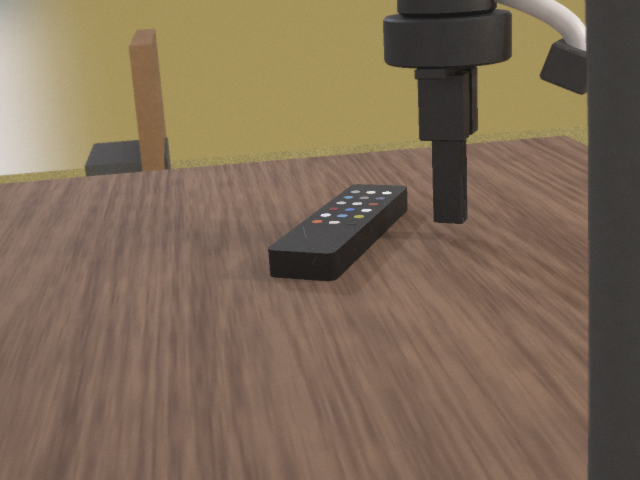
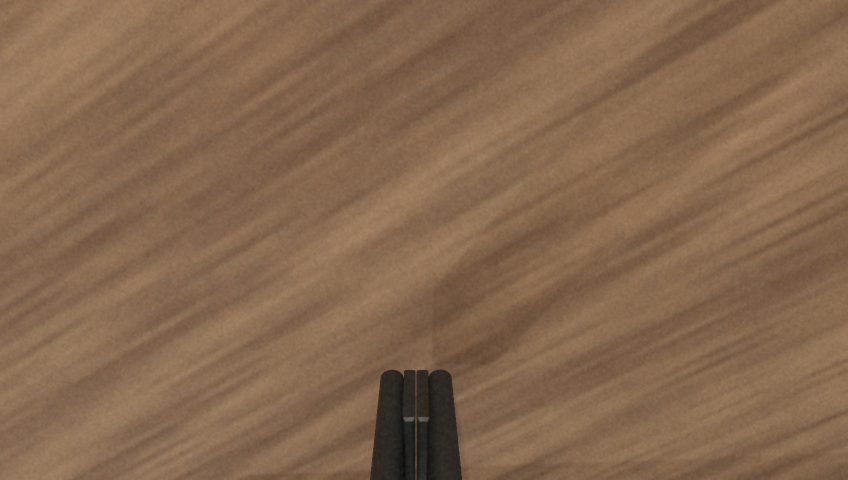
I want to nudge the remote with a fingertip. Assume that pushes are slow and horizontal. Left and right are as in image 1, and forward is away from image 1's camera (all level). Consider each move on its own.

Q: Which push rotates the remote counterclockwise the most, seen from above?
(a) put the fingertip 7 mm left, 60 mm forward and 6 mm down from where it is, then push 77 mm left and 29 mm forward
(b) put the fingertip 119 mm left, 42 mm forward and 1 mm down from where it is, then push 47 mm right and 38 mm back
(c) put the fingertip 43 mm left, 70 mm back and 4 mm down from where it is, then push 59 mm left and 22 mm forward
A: (a)
